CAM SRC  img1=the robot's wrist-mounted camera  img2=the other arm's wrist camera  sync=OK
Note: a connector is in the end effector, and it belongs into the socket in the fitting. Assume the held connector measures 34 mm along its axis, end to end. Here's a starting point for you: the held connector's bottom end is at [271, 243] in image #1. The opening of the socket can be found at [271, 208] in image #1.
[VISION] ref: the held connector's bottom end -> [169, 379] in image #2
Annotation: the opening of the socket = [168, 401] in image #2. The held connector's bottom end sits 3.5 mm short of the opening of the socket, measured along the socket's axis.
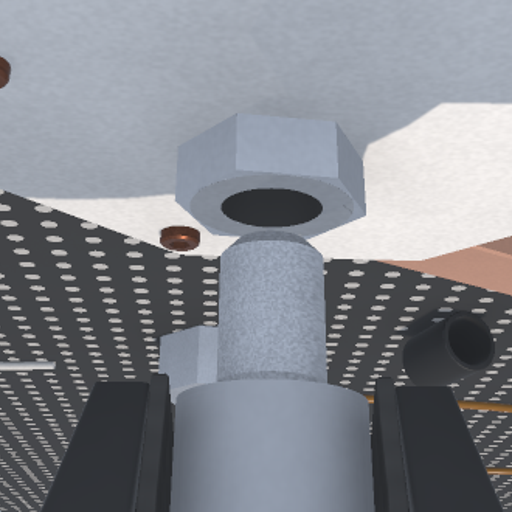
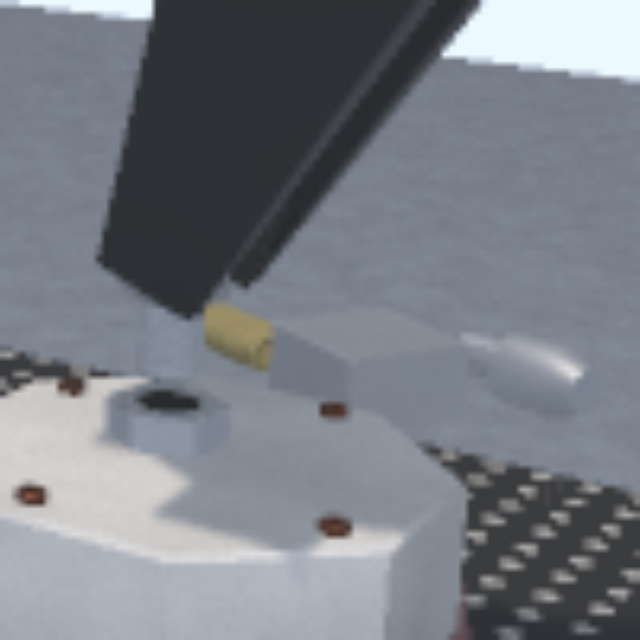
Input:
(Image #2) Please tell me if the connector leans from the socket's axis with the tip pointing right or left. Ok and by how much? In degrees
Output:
0°
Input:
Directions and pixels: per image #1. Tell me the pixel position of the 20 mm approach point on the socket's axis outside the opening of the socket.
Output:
[272, 434]
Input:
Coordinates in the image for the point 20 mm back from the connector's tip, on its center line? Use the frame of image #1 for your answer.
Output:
[271, 481]
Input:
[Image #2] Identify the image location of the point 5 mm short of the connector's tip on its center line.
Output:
[170, 348]
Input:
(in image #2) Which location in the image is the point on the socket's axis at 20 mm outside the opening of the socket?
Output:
[174, 274]
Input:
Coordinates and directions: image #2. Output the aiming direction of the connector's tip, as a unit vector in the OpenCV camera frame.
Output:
[-0.02, 0.98, 0.18]
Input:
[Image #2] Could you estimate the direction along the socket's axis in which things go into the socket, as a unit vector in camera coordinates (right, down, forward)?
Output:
[-0.02, 0.98, 0.18]
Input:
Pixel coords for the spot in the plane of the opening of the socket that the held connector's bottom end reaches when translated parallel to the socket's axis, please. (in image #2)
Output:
[168, 401]
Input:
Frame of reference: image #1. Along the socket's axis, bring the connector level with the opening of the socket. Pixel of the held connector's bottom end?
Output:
[271, 208]
